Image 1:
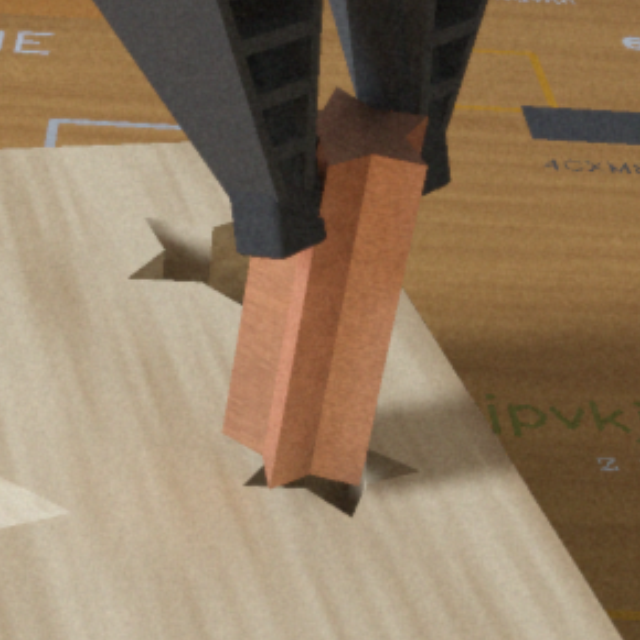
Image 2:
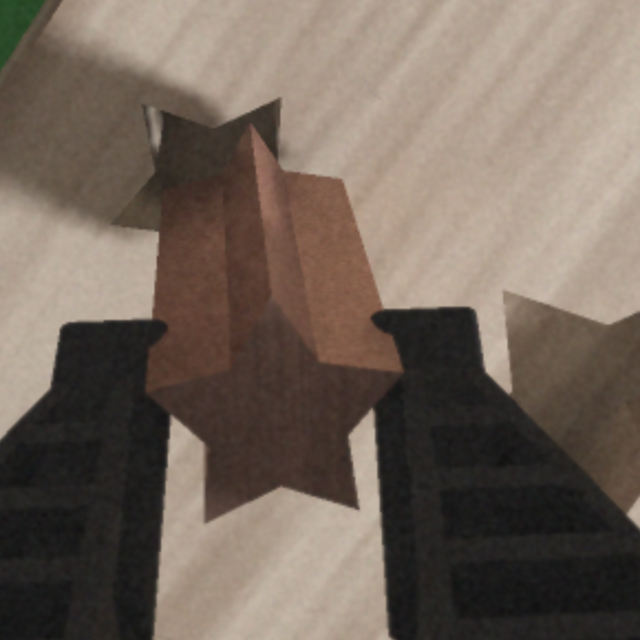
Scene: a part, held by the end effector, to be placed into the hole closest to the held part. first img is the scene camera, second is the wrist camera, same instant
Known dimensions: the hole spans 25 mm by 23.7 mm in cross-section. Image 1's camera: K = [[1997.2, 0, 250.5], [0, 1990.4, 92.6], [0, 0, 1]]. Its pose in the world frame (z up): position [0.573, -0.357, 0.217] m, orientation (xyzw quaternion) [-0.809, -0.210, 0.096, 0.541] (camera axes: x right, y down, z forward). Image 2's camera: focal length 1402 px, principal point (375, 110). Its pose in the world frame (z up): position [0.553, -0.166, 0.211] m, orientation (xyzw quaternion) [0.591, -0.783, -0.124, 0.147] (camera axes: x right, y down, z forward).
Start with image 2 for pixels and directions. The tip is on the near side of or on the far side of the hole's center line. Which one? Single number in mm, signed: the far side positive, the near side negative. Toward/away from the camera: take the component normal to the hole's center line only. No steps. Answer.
1

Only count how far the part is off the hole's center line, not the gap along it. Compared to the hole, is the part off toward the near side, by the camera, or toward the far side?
Toward the far side, 1 mm.

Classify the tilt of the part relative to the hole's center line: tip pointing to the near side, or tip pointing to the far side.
far side

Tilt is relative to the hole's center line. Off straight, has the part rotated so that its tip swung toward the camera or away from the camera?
Away from the camera

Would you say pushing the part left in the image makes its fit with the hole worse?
No

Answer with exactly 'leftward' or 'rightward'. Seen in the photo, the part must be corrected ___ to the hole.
leftward

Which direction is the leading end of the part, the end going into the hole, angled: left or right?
left

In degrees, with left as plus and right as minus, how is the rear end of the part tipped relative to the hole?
-1.7°
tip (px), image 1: (298, 445)
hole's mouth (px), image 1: (324, 461)
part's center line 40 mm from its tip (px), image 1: (346, 196)
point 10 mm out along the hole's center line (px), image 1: (331, 398)
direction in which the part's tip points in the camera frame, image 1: [-0.14, 0.86, 0.49]
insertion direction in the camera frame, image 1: [-0.07, 0.92, 0.40]
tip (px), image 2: (254, 211)
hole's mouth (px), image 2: (217, 187)
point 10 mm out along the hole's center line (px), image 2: (215, 226)
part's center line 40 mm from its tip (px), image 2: (271, 366)
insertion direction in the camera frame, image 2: [-0.08, -0.37, 0.93]
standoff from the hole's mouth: 4 mm
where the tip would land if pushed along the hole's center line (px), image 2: (254, 197)
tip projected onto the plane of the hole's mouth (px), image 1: (296, 468)
